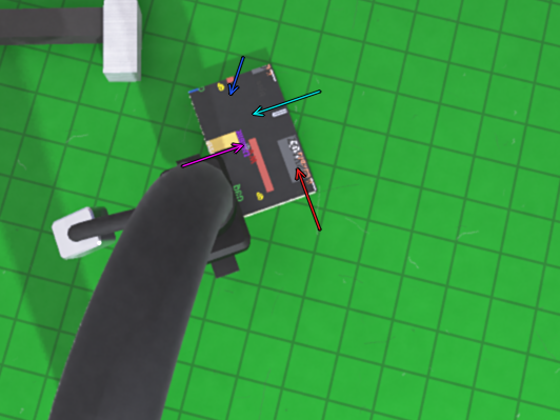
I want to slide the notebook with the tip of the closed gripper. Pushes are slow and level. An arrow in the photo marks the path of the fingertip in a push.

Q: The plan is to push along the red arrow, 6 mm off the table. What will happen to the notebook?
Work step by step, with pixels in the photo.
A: The push goes from (319, 229) to (297, 169).
In the photo, it goes mostly up.
The center of mass is at (252, 141).
The push's line passes right of the center of mass.
Pushing up, right of the center of mass, turns it counterclockwise.
Answer: It slides, and turns counterclockwise by about 10° (seen from above).
